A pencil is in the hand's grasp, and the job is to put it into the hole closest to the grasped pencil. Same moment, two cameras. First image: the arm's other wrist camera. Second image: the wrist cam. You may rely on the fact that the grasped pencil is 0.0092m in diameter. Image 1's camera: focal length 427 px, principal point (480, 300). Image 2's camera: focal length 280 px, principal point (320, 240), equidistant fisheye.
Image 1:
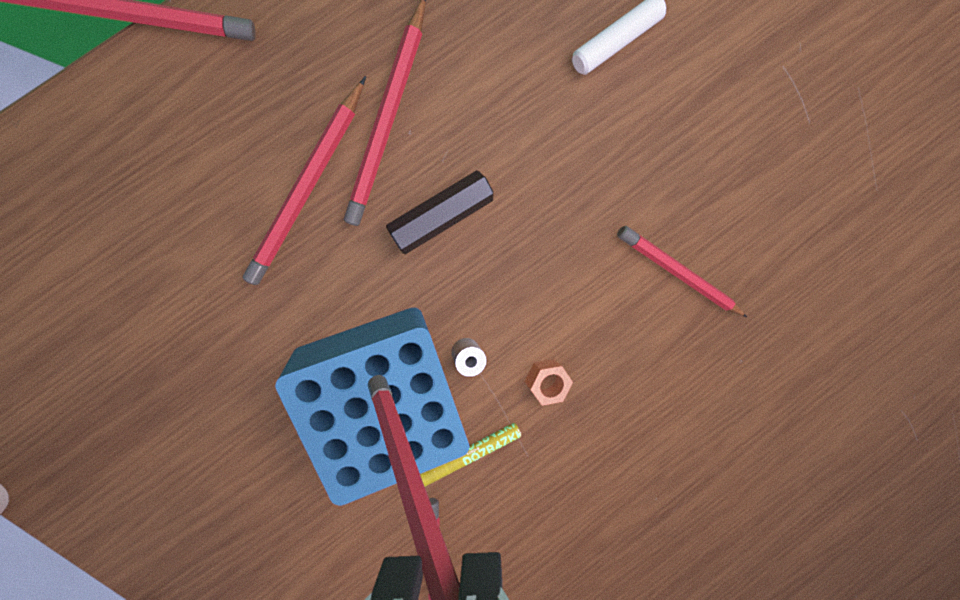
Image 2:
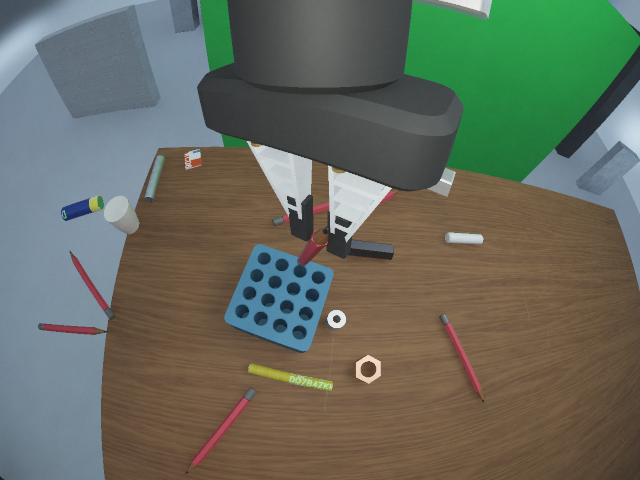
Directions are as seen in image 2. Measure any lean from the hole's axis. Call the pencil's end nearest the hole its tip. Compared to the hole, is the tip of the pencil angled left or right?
Left.
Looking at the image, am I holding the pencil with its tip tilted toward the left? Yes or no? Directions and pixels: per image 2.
Yes
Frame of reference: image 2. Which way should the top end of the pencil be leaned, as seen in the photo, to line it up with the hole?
Left
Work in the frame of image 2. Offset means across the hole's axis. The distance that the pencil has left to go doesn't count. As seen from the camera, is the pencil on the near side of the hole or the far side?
far
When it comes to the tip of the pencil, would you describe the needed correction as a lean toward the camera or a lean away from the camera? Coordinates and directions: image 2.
Toward
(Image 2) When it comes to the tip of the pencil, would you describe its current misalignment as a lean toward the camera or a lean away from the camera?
Away
